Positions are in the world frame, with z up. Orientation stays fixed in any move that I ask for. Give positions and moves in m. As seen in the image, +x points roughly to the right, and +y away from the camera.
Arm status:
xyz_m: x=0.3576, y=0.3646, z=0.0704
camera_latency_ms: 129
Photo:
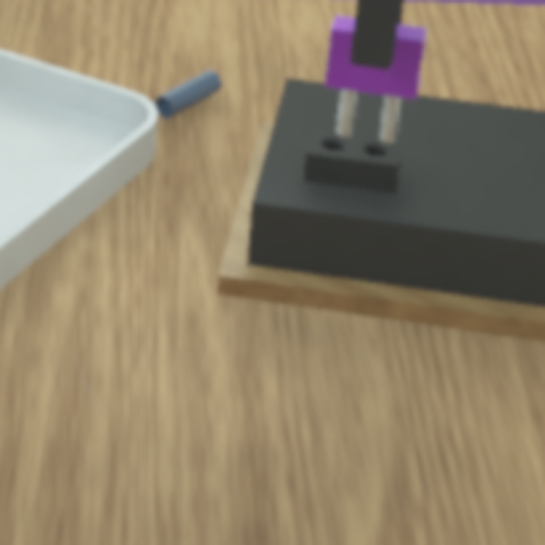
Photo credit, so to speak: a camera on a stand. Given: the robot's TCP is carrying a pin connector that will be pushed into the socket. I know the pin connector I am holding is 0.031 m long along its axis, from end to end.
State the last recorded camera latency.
129 ms

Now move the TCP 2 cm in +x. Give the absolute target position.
x=0.3776, y=0.3646, z=0.0704
